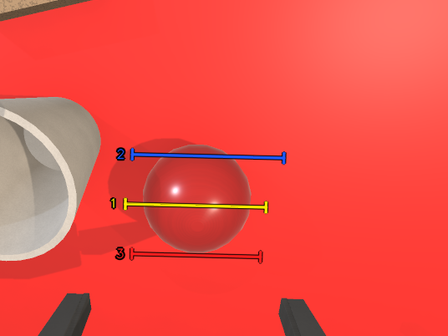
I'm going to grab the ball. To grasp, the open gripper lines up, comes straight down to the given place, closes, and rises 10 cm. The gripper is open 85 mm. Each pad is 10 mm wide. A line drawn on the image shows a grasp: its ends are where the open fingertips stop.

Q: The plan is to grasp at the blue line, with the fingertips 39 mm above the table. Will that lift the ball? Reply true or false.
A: false
